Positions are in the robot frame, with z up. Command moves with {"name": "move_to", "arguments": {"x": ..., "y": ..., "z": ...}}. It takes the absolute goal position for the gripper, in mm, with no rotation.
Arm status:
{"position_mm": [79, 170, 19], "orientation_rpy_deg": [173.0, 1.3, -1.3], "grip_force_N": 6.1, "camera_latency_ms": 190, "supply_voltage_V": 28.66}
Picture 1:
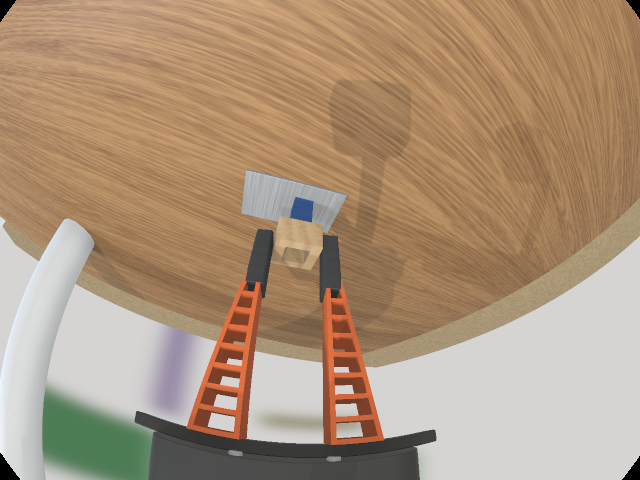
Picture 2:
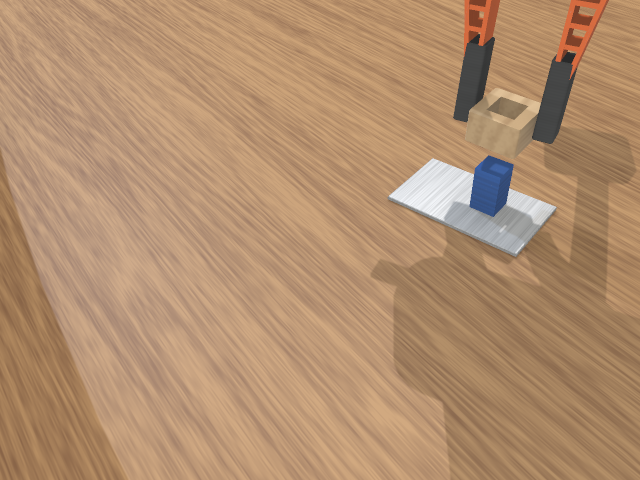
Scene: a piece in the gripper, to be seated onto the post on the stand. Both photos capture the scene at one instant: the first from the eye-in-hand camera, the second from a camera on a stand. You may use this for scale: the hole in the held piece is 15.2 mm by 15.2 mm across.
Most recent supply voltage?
28.66 V
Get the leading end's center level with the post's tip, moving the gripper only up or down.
{"name": "move_to", "arguments": {"x": 79, "y": 170, "z": 7}}
